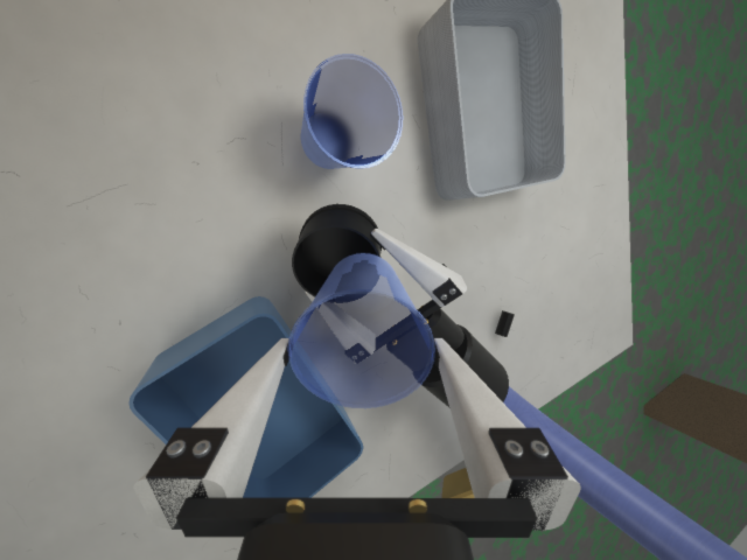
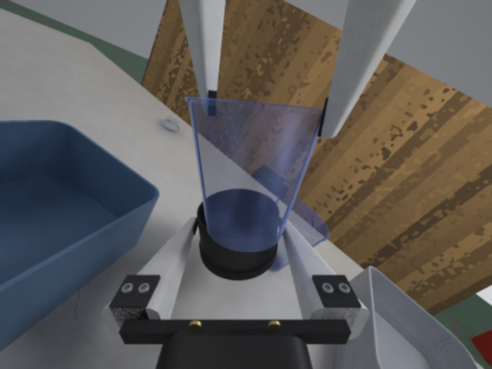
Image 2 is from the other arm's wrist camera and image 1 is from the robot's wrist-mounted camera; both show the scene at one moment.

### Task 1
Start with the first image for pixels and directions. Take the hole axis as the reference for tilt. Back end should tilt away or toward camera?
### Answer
away
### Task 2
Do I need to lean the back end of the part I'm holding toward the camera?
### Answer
No.
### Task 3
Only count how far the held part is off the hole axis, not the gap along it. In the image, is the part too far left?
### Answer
No
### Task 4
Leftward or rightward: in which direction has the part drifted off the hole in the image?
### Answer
Rightward
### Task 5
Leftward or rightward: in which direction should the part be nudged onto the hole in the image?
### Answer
Leftward
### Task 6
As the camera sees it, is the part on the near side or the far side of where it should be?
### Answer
the far side
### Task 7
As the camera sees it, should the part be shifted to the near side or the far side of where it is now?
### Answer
the near side
